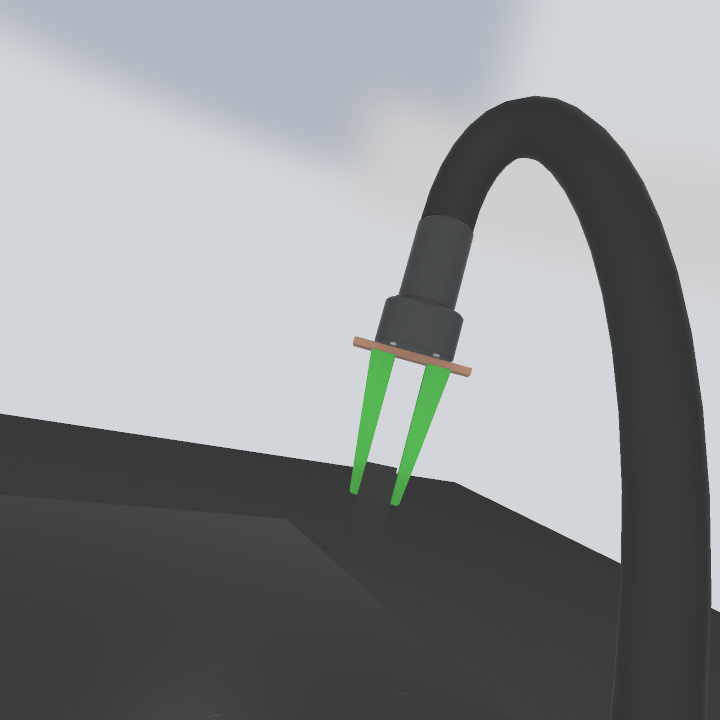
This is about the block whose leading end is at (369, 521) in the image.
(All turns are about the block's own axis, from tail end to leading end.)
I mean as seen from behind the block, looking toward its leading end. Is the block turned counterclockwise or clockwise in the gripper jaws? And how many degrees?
clockwise, 4.6 degrees
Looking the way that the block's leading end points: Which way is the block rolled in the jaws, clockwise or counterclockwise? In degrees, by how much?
clockwise, 4.6 degrees
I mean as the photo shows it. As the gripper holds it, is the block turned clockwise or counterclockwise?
counterclockwise
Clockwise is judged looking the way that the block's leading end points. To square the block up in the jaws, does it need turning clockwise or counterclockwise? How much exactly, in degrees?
counterclockwise, 4.6 degrees
